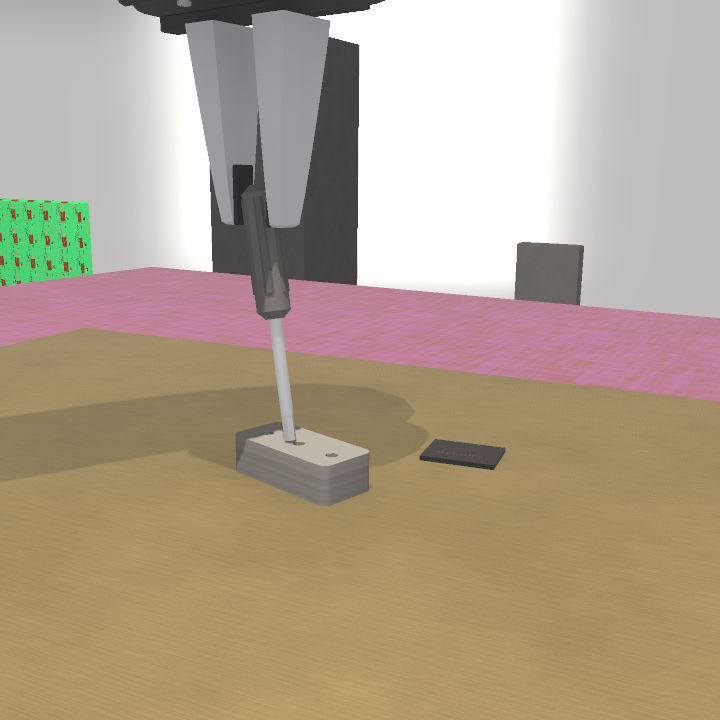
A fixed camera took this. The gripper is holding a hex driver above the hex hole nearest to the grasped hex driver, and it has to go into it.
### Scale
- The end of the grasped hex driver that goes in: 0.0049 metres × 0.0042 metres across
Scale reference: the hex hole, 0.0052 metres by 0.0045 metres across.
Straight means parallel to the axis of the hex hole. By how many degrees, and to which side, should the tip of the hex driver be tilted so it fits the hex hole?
7° to the left
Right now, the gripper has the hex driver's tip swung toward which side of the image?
Right
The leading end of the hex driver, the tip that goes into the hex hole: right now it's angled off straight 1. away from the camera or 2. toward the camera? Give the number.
2
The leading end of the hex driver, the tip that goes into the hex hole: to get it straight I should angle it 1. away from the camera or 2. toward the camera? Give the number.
1
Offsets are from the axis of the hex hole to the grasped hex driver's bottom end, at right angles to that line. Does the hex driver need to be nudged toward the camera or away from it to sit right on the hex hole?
Toward it
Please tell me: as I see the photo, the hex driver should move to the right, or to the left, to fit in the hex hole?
To the right
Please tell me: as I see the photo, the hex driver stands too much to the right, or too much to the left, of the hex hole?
Too much to the left
